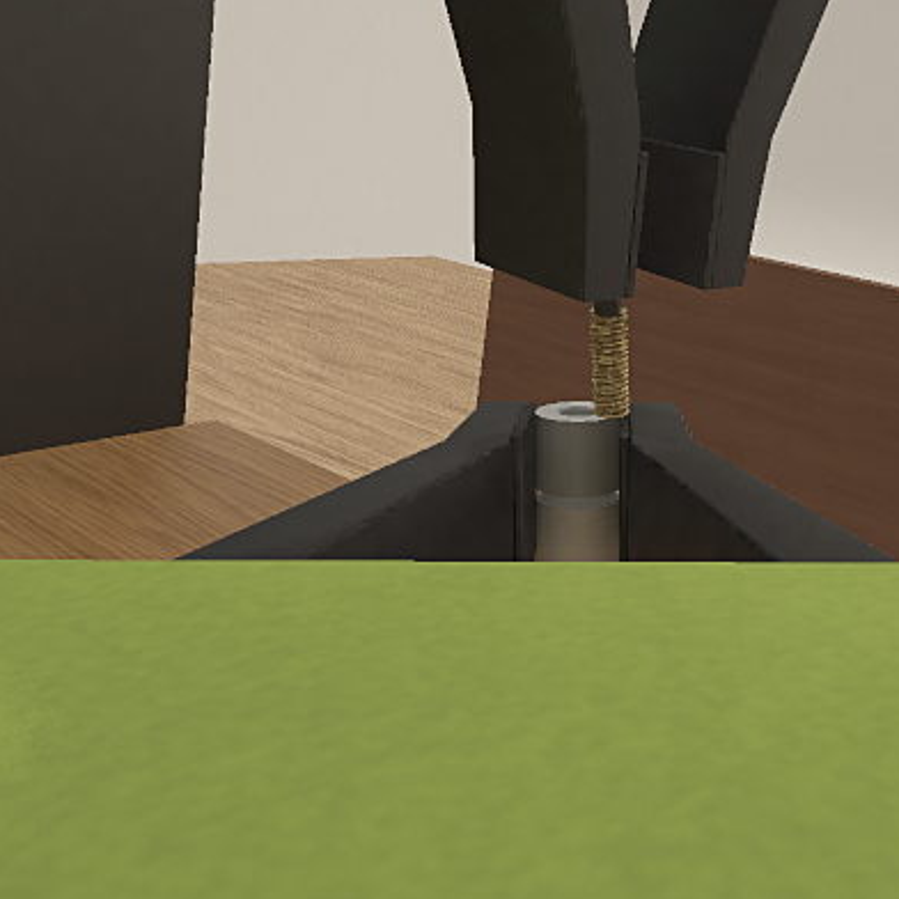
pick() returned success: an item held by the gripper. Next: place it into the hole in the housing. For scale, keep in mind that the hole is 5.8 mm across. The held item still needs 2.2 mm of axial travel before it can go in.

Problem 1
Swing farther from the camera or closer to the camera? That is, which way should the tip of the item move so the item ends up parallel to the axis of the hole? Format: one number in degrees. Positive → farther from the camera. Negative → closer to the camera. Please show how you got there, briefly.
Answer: Tip at (611, 413)
10 mm back along its center line: (609, 339)
If it were straight, that would be at (611, 339)
The difference has a component of 0.7 px closer to the camera
At about 1.24 px/mm, that's 0.7 / 1.24 = 0.6 mm
Its tail end leans asin(0.6 / 10) = 3° that way, so its tip points farther from the camera
Answer: -3
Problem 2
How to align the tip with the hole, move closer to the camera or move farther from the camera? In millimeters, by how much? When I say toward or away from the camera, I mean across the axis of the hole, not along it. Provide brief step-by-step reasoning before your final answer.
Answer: Tip at (611, 413), hole at (578, 411)
Gap along the axis ≈ 2.2 mm
Pushed straight in, it lands at (610, 429)
Its miss has a component of 18.3 px closer to the camera
Scale that way ≈ 1.73 px/mm
Offset = 18.3 / 1.73 = 10.6 mm
Answer: 10.6 mm farther
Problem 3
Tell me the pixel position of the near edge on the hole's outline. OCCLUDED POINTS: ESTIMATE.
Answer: (578, 415)
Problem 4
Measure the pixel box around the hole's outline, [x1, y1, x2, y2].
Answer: [558, 406, 598, 415]
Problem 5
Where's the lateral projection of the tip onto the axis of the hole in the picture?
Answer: (578, 396)
